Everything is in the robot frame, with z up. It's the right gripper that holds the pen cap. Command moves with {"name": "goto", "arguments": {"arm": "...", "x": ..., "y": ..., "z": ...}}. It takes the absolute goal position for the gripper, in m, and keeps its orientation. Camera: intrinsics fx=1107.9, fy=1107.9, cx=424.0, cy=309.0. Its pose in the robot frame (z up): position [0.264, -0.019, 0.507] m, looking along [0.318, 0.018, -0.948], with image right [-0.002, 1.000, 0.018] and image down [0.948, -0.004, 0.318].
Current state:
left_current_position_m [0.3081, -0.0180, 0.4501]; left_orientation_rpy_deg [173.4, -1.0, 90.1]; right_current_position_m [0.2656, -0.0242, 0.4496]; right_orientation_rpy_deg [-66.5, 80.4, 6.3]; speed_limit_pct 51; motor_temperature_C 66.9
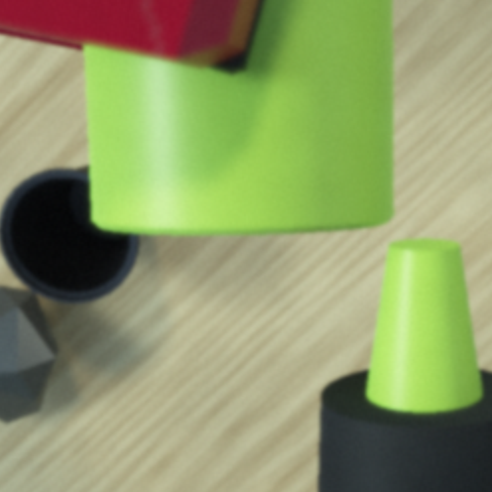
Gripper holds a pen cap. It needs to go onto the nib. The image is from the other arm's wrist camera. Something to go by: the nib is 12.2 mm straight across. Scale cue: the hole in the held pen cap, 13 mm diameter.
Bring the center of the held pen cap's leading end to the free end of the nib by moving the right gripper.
{"name": "goto", "arguments": {"arm": "right", "x": 0.2667, "y": -0.0151, "z": 0.4499}}
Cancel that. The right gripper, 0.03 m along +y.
{"name": "goto", "arguments": {"arm": "right", "x": 0.2656, "y": 0.0058, "z": 0.4496}}
